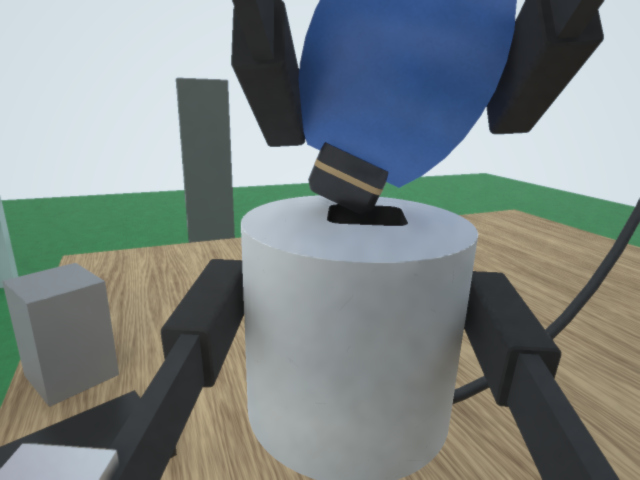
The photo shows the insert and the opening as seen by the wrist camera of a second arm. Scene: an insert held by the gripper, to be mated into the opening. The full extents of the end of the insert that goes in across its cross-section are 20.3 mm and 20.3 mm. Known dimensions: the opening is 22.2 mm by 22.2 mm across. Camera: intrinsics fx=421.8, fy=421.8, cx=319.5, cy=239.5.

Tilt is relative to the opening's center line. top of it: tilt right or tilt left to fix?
left
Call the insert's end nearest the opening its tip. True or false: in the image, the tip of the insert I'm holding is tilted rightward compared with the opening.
False
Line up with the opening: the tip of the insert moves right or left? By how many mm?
7.5 mm right
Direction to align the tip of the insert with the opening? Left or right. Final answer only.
Right
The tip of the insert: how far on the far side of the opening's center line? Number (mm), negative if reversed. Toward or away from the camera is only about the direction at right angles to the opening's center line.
5.2
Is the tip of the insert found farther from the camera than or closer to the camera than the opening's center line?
Farther
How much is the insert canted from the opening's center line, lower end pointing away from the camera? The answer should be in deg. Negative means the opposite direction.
5
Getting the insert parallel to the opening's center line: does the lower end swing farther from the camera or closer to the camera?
Closer
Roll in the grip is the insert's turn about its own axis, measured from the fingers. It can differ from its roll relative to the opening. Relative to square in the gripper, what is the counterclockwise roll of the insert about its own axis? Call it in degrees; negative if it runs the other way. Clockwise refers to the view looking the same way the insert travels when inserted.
-10
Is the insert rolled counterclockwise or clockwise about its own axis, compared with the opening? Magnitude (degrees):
9° clockwise
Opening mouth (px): (366,214)
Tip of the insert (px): (341,195)
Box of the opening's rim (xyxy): [325, 203, 409, 226]
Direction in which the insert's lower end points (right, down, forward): [-0.38, 0.84, 0.40]
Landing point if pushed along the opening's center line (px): (340,208)
